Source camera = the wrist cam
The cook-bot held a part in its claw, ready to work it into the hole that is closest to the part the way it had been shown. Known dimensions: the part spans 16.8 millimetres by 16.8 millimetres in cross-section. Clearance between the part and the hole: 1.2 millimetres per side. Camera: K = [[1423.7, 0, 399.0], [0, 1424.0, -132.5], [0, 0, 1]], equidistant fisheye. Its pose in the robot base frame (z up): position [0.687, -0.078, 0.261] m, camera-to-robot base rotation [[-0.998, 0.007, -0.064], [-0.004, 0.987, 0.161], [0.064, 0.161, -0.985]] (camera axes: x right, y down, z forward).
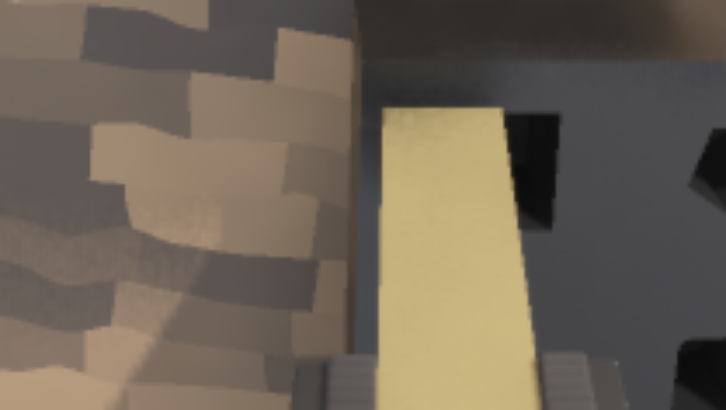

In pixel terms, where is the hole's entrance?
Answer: (493, 172)

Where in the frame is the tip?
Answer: (441, 158)

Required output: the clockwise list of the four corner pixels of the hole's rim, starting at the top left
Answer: (432, 111), (560, 112), (552, 230), (427, 231)

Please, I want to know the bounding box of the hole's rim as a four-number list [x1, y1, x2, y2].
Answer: [427, 111, 560, 231]

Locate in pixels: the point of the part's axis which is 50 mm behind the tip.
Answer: (453, 372)

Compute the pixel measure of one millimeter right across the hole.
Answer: 6.7

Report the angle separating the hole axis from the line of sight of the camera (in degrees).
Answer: 23 deg

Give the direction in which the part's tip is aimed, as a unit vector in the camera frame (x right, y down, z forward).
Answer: [0.00, -0.31, 0.95]

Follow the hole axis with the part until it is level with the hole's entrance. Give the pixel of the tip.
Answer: (439, 147)

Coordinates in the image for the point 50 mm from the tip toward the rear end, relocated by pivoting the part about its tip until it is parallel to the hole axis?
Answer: (482, 315)

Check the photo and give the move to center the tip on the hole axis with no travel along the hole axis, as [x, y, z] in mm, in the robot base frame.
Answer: [-8.2, 4.2, 0.0]

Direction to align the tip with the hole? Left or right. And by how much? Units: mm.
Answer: Right, 7 mm

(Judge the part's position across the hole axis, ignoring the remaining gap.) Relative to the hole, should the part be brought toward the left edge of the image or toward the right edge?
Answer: It should be brought toward the right edge.

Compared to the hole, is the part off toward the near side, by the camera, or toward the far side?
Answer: Toward the near side, 6 mm.

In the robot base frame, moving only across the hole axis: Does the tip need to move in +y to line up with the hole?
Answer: Yes

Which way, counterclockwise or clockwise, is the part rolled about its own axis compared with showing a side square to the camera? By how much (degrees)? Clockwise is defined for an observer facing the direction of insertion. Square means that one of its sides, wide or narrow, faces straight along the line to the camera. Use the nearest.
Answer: Clockwise, 3 deg

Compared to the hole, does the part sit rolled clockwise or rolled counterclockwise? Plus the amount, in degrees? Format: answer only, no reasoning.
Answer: Counterclockwise, 2 deg

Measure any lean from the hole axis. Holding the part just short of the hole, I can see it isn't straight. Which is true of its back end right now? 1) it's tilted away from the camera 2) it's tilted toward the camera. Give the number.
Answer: 1

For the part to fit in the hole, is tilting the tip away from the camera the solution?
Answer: Yes

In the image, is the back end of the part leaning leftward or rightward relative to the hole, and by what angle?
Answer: Leftward, 6°

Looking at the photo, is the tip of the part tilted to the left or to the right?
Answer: To the right.
